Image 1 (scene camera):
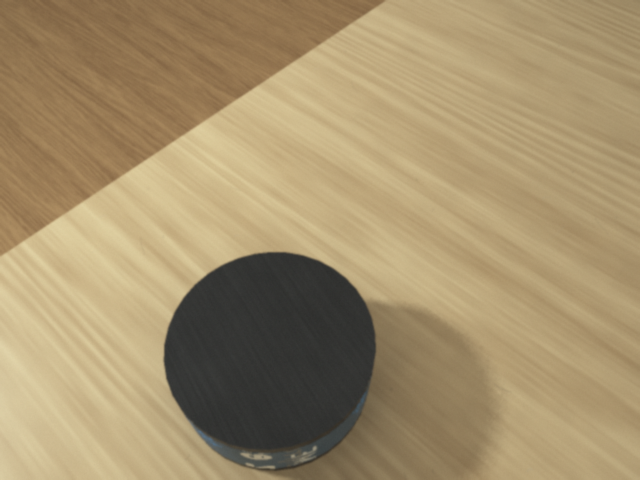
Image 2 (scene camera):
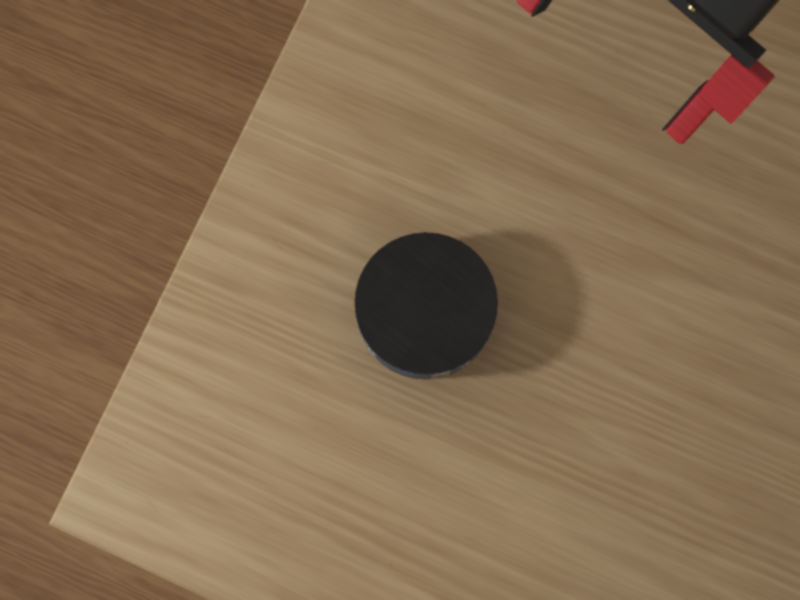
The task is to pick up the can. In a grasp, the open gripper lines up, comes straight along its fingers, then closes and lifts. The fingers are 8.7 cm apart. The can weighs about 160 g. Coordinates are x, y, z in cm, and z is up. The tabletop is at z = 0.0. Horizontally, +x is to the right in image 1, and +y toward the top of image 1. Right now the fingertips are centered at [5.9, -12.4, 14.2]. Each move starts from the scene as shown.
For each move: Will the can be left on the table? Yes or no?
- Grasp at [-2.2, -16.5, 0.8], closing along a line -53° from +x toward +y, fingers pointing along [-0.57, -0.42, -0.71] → Yes
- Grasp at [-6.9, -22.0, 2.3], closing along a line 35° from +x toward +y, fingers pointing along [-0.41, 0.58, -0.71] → Yes
